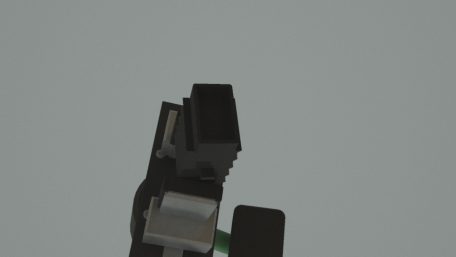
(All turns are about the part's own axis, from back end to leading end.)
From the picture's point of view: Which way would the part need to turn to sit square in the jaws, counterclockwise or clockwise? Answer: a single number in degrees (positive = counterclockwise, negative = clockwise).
-13
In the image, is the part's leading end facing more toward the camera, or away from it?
toward
